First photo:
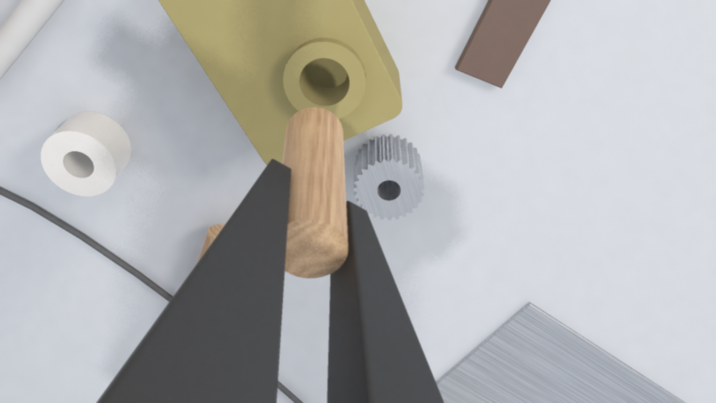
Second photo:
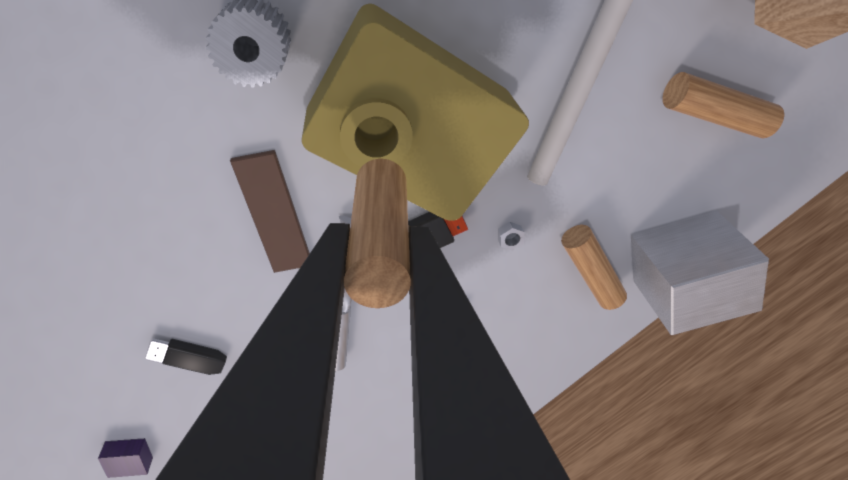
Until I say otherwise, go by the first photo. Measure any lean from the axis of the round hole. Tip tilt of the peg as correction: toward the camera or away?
As correction, the tip should be tilted 2° away from the camera.
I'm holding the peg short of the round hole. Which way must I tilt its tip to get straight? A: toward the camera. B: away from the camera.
B
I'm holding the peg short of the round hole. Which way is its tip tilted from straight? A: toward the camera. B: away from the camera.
A
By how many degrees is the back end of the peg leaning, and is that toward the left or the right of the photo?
4°, toward the right.
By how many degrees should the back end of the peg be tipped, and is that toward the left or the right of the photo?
4°, toward the left.
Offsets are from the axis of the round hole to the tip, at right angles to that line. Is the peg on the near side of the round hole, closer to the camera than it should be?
No
